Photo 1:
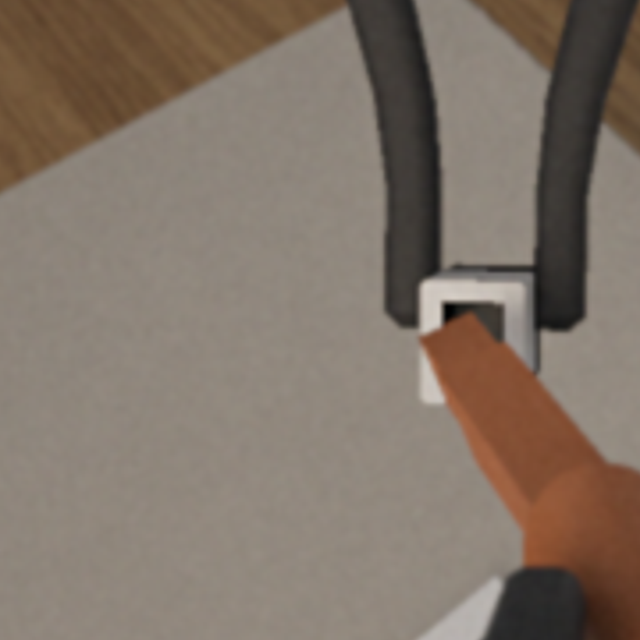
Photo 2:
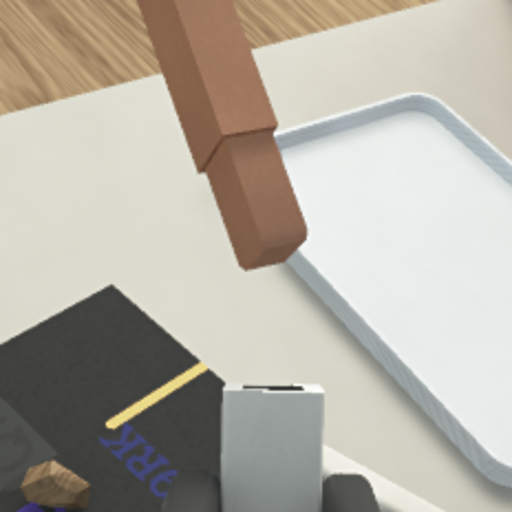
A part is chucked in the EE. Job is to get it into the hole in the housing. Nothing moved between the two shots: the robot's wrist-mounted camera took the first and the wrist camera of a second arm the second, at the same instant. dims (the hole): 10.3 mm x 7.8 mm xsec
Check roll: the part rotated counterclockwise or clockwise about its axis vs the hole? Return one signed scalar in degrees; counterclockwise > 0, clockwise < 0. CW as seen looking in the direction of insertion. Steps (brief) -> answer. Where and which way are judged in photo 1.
Across its leading end, its midline runs from (433, 366) to (480, 345)
Matched to the hole, that would run from (431, 357) to (481, 354)
So it's rolled about 22° counterclockwise
Answer: 22

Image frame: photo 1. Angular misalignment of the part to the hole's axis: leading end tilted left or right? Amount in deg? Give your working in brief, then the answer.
Leading end at (456, 355)
50 mm back along its center line: (592, 538)
If it were straight, that would be at (384, 430)
The difference has a component of 201.4 px right
At about 11.66 px/mm, that's 201.4 / 11.66 = 17.3 mm
Its back end leans asin(17.3 / 50) = 20° that way, so its leading end points left
Answer: left, 20 degrees

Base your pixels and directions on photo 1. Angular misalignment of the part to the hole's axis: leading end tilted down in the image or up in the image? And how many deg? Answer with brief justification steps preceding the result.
Leading end at (456, 355)
50 mm back along its center line: (592, 538)
If it were straight, that would be at (384, 430)
The difference has a component of 118.4 px down in the image
At about 11.35 px/mm, that's 118.4 / 11.35 = 10.4 mm
Its back end leans asin(10.4 / 50) = 12° that way, so its leading end points up in the image
Answer: up, 12 degrees
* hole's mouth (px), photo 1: (472, 343)
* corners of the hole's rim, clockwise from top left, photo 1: (440, 300), (505, 301), (504, 385), (440, 384)
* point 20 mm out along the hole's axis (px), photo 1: (452, 364)
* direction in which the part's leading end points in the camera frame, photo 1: [-0.37, -0.33, 0.87]
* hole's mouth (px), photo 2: (273, 387)
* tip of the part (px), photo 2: (275, 255)
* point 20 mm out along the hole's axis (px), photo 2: (277, 230)
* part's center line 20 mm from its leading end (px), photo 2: (224, 114)
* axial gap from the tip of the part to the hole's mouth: 16.7 mm
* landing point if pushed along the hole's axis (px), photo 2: (272, 387)
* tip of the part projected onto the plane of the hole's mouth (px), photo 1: (473, 338)

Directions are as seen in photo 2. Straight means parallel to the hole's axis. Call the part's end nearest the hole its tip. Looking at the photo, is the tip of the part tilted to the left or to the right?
To the right.

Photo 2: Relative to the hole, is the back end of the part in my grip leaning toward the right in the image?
No
